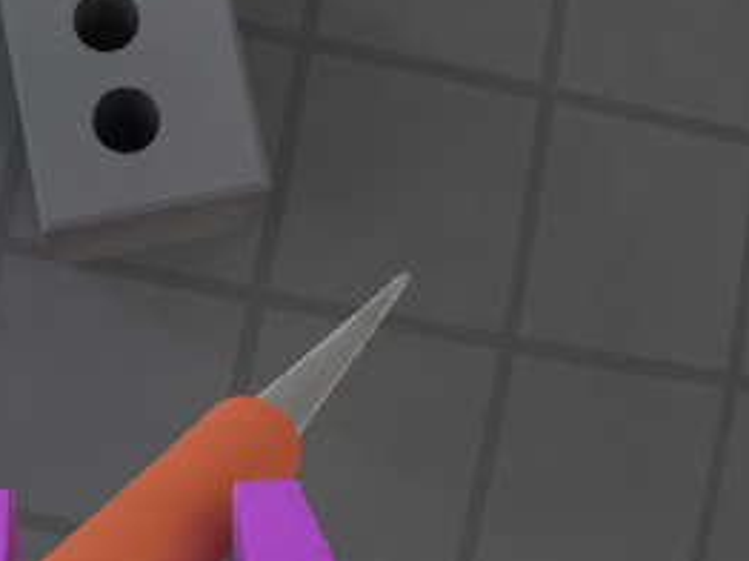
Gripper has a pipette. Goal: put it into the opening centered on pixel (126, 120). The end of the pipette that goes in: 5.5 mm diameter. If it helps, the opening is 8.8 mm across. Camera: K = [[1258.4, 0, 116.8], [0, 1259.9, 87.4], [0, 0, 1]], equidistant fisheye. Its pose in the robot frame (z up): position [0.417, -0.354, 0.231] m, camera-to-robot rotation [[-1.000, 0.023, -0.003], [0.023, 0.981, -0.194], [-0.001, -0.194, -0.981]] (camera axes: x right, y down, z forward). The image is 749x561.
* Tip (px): x=405, y=276
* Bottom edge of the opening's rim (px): x=126, y=153
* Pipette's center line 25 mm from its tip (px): x=344, y=344
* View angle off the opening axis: 10°
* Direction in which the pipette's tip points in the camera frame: [0.45, -0.13, 0.88]
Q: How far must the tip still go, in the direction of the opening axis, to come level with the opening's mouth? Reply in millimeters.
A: Unclear when looking along the axis: about 0 to 15 mm. A look from the side would help.
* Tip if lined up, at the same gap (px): x=126, y=101
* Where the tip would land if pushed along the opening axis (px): x=382, y=281
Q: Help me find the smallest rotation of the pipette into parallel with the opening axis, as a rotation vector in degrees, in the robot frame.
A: [18, -28, 0]
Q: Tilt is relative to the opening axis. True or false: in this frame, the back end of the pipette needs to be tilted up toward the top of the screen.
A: True
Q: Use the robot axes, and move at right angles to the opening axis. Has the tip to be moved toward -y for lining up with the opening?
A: Yes
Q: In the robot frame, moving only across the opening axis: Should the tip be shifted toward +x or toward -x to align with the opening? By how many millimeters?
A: 32.3 mm +x
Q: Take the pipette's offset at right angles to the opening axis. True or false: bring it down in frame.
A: False
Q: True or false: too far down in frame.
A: True
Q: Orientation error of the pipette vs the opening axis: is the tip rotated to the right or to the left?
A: Right
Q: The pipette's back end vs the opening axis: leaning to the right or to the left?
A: Left
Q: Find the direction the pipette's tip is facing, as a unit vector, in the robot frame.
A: [-0.46, -0.29, -0.84]
